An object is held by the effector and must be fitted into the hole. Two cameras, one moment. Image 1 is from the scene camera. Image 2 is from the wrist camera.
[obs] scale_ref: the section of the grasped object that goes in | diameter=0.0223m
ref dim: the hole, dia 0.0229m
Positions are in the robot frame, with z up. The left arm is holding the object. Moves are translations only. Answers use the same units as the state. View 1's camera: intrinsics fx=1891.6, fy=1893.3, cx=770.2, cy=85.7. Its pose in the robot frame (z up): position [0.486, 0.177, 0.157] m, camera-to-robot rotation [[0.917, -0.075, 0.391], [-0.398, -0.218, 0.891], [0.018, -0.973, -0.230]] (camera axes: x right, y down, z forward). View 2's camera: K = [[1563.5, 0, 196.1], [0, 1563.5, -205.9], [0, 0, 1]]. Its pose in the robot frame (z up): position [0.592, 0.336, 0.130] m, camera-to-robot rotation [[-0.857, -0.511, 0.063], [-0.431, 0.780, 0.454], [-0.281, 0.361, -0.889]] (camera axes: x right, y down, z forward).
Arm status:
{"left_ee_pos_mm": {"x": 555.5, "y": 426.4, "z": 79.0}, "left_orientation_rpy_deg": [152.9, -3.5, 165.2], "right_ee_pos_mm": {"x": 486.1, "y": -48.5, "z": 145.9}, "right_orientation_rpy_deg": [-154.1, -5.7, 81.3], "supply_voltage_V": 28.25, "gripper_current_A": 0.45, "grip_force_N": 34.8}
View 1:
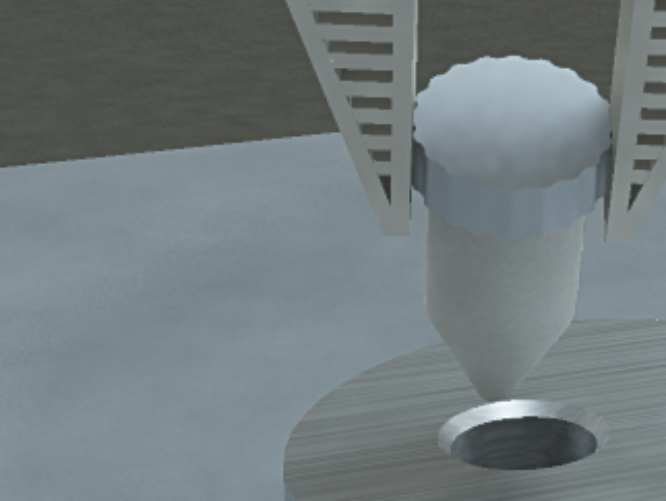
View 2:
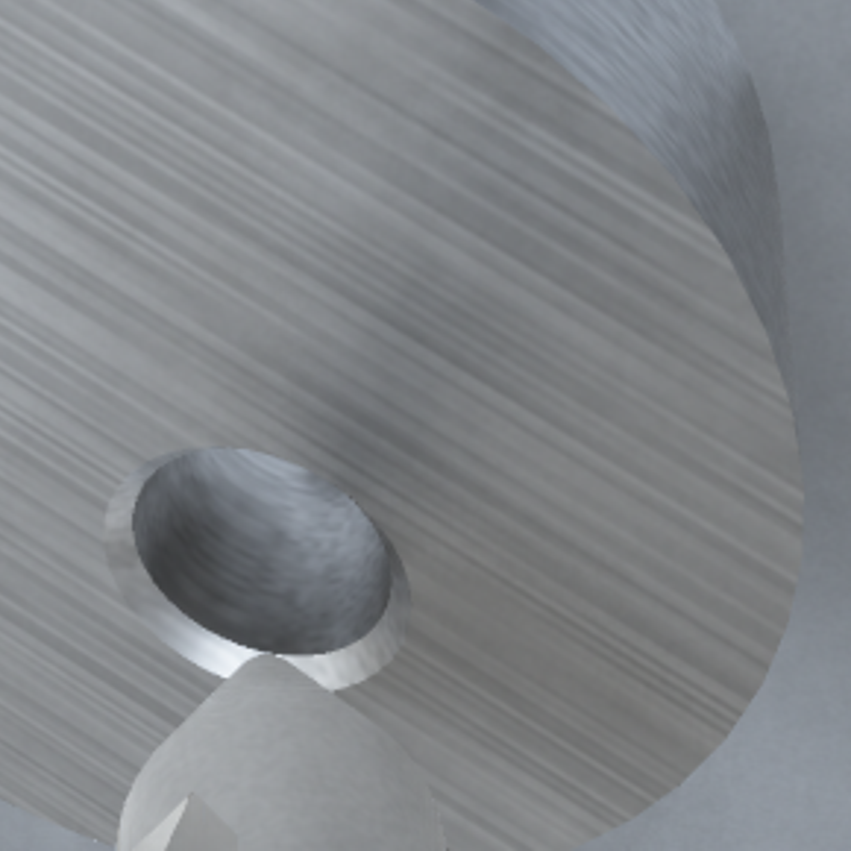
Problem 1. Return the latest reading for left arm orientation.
[152.9, -3.5, 165.2]

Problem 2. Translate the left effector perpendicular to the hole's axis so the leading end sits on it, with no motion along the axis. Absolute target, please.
{"x": 559.7, "y": 425.0, "z": 79.0}
